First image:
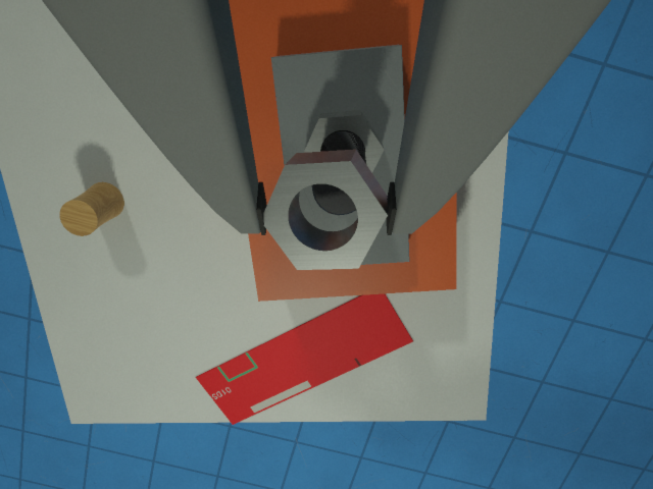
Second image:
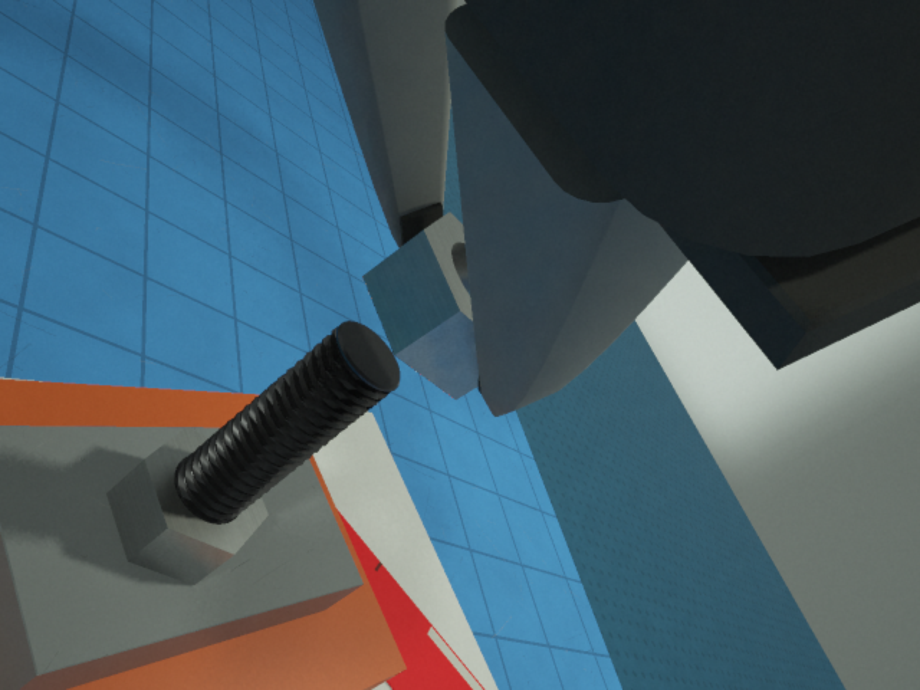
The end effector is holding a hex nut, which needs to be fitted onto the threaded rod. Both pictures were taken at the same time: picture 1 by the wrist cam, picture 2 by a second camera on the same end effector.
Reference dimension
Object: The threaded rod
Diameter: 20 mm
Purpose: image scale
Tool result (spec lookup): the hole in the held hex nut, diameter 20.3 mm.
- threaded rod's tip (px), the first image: (340, 188)
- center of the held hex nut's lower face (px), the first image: (330, 201)
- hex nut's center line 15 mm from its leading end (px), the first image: (323, 216)
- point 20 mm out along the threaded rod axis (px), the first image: (338, 206)
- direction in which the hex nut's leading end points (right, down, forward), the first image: [0.14, -0.36, 0.92]
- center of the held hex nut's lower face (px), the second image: (422, 325)
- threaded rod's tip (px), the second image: (371, 353)
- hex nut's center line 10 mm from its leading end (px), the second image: (457, 301)
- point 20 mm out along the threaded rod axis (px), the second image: (435, 300)
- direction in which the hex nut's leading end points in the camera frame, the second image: [-0.76, 0.50, 0.41]
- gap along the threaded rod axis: 14.7 mm
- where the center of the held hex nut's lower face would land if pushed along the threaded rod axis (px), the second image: (375, 363)
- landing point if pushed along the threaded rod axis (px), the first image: (332, 188)
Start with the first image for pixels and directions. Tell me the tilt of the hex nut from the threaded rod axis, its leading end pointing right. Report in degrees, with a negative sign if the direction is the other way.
6
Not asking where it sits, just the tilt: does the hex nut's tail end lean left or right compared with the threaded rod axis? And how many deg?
left, 6°
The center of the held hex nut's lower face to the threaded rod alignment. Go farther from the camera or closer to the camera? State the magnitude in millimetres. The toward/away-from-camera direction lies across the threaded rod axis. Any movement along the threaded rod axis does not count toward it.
closer, 0.3 mm
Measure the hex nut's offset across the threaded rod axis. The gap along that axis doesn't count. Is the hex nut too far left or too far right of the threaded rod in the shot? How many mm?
Left, 2.7 mm
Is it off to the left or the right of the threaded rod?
left
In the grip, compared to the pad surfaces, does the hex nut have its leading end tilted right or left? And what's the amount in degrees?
right, 8°
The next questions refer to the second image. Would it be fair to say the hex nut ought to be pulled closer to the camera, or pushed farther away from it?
pushed
